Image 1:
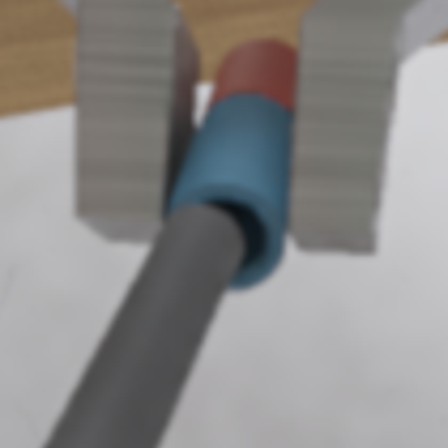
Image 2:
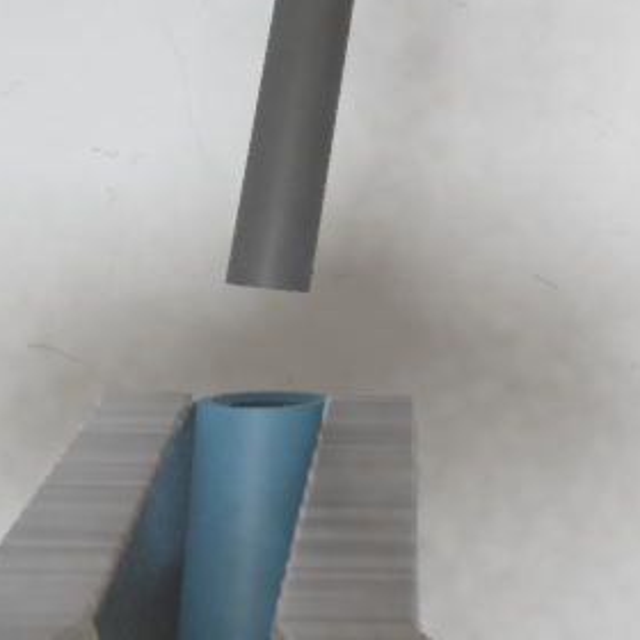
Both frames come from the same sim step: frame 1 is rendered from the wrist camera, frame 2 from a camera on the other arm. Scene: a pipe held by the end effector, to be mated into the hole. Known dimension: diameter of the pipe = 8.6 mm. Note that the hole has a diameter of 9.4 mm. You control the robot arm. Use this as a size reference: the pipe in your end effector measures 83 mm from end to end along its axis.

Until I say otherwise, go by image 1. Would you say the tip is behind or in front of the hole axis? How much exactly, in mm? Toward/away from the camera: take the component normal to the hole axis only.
in front, 5.5 mm
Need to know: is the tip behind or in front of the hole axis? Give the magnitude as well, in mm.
in front, 5.5 mm
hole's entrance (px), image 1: [224, 239]
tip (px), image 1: [201, 242]
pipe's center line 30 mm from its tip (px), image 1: [118, 414]
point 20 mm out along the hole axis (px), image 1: [199, 335]
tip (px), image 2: [267, 287]
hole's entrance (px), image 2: [264, 399]
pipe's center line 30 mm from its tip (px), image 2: [312, 15]
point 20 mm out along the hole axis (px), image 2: [277, 213]
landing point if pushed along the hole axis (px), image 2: [259, 407]
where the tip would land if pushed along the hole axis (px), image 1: [216, 190]
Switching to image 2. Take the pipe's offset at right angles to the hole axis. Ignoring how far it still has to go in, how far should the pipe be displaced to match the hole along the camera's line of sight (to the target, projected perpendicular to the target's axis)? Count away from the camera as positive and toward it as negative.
+6.0 mm
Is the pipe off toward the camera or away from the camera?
toward the camera
